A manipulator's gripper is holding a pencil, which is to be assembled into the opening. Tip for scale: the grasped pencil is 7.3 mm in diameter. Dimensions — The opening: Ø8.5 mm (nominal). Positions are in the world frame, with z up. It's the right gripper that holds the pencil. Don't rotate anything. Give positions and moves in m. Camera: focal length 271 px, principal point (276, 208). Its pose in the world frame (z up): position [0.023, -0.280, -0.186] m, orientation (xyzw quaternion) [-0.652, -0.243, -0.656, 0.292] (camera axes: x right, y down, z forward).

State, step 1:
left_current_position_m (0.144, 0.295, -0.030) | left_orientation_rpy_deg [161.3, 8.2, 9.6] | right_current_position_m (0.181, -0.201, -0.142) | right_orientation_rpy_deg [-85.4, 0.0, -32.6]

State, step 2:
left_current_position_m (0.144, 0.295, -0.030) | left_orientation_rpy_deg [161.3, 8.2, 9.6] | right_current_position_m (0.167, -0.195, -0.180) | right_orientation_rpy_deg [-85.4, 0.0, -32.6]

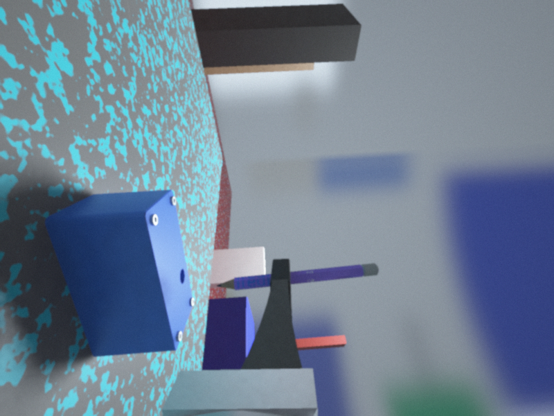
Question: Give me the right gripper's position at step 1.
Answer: (0.181, -0.201, -0.142)
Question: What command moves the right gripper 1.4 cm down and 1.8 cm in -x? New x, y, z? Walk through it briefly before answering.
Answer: Now at (0.167, -0.195, -0.180)
Move by (-0.018, 0.000, -0.014)
x: 0.167 - 0.018 = 0.149
y: -0.195 + 0.000 = -0.195
z: -0.180 - 0.014 = -0.194
Final answer: (0.149, -0.195, -0.194)
